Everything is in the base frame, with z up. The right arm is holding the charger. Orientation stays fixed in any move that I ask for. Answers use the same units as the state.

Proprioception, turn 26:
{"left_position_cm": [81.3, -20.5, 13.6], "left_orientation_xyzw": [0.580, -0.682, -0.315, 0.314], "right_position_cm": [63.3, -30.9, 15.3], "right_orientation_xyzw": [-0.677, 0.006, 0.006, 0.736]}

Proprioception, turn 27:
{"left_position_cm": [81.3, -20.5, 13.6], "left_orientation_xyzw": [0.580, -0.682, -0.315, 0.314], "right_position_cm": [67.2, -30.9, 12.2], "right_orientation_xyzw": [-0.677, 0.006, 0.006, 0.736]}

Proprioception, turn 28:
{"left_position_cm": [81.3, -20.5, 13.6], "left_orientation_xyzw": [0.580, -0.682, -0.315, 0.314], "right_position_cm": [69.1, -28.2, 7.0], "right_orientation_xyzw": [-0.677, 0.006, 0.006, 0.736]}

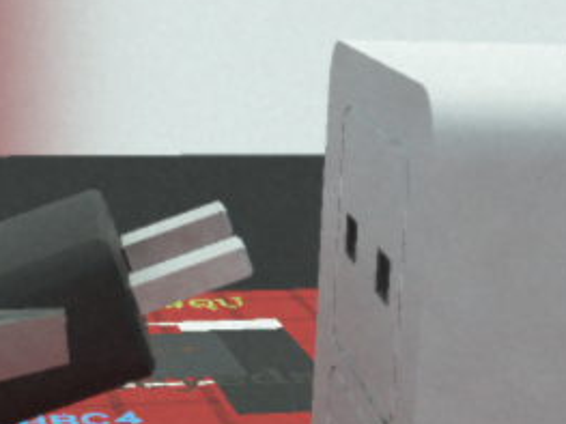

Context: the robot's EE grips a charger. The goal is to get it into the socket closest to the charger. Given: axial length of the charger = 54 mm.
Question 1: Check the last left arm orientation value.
[0.580, -0.682, -0.315, 0.314]
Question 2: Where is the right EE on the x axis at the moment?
69.1
